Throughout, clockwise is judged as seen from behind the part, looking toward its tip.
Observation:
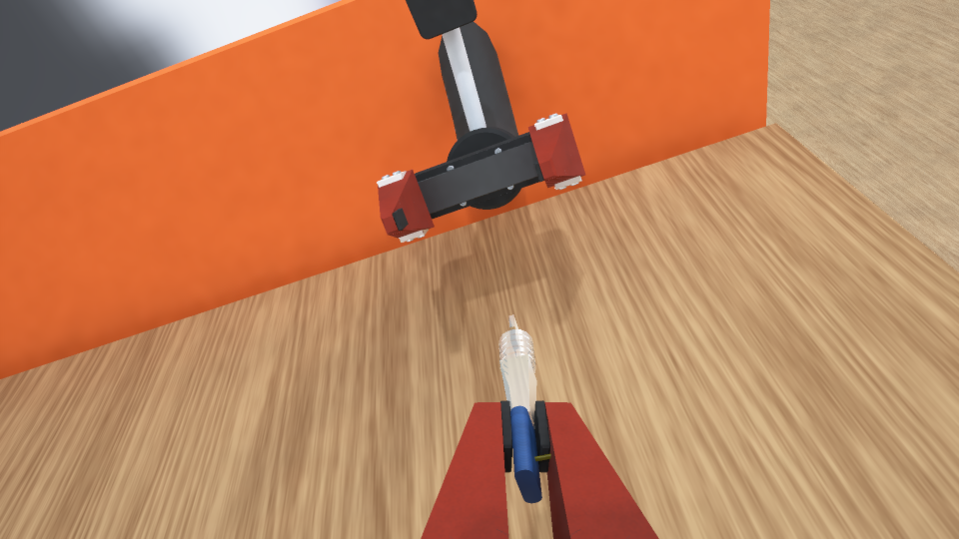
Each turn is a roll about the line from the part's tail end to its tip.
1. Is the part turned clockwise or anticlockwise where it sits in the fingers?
anticlockwise
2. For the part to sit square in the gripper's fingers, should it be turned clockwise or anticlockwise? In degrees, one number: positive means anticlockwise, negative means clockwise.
-17
